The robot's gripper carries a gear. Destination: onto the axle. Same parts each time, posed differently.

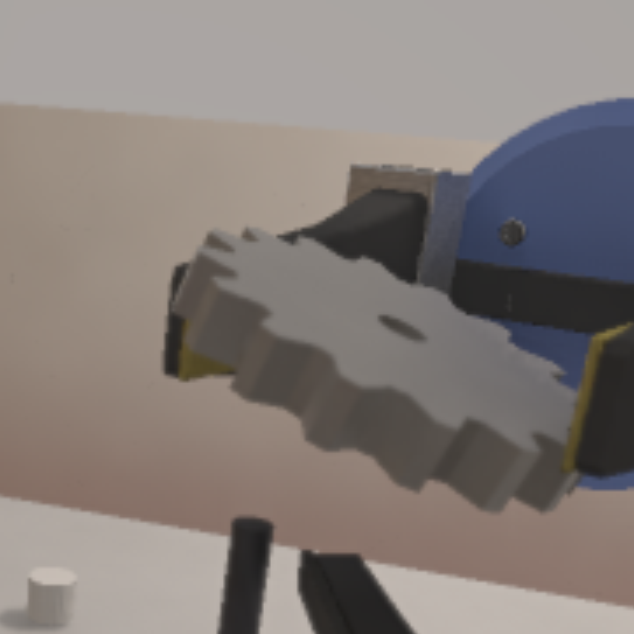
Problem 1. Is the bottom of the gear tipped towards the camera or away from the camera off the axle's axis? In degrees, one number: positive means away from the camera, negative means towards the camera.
8
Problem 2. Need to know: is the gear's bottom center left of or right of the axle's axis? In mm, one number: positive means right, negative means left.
11.9
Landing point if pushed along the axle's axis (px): (346, 530)

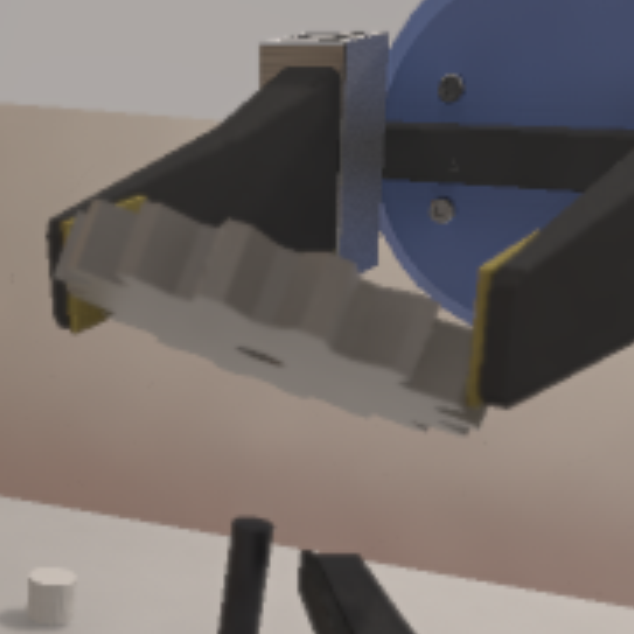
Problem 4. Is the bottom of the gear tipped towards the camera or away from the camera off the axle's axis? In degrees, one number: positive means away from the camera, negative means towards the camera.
-19
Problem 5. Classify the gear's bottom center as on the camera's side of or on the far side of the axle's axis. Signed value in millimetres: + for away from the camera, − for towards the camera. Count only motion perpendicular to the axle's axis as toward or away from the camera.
-3.3
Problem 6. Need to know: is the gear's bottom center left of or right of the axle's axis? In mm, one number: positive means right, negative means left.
-1.9
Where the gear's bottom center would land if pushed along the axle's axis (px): (237, 530)

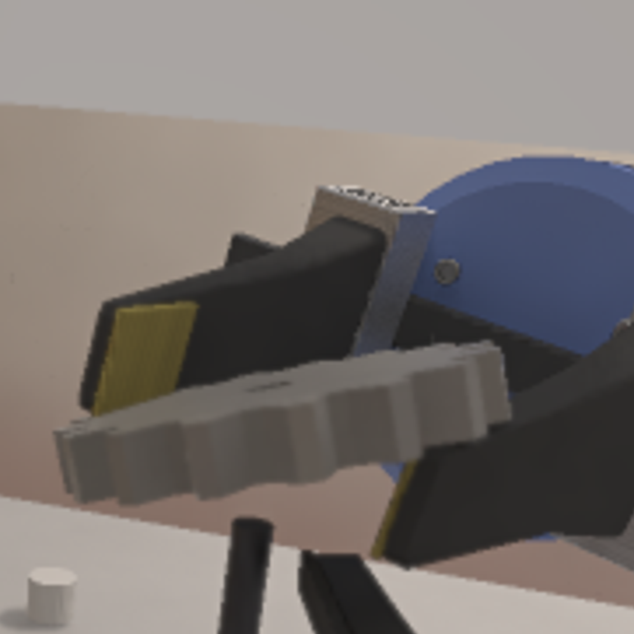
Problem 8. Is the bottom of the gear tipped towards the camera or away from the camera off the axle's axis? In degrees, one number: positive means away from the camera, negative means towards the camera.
-7
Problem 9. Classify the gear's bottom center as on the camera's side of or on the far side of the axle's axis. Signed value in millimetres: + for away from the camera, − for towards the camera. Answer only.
-4.4
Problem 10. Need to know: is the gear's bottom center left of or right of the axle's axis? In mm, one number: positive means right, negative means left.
1.9
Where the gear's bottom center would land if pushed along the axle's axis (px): (266, 537)

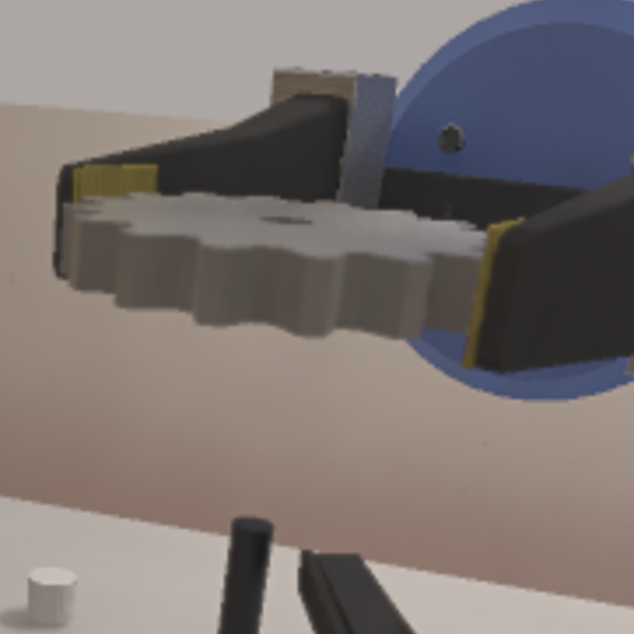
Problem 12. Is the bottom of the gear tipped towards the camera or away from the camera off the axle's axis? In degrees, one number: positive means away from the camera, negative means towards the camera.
3
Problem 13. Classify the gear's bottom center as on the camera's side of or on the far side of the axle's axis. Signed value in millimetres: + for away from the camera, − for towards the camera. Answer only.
1.2
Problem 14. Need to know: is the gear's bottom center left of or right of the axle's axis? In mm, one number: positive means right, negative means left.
-0.9
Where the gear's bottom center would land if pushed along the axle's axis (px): (246, 519)
